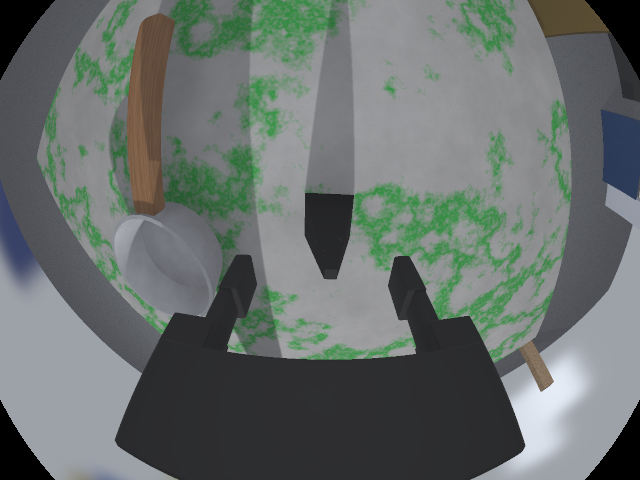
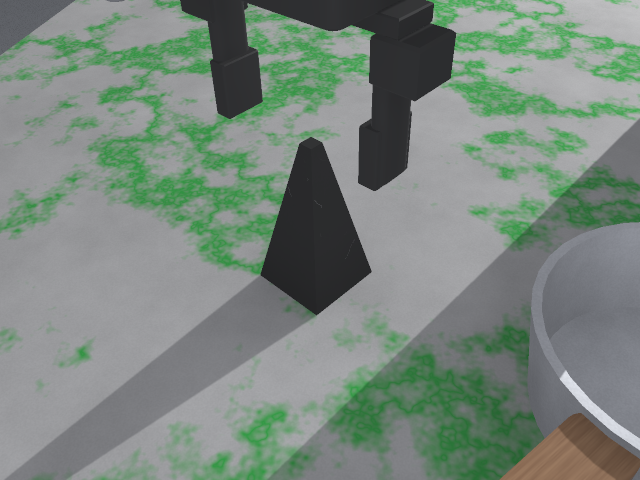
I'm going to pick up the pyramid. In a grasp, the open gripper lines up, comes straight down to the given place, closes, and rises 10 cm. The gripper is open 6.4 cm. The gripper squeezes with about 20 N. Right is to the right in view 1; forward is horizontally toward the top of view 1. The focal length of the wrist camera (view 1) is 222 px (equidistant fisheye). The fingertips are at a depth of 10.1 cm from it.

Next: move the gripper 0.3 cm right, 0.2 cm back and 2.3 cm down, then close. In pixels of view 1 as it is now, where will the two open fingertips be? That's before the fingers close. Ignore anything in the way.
(270, 248) and (384, 249)

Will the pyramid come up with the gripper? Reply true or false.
true

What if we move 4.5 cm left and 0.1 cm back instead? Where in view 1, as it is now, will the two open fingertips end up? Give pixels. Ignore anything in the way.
(178, 267) and (294, 273)

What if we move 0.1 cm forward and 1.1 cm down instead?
(259, 255) and (385, 256)

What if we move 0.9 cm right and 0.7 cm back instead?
(275, 283) and (405, 283)
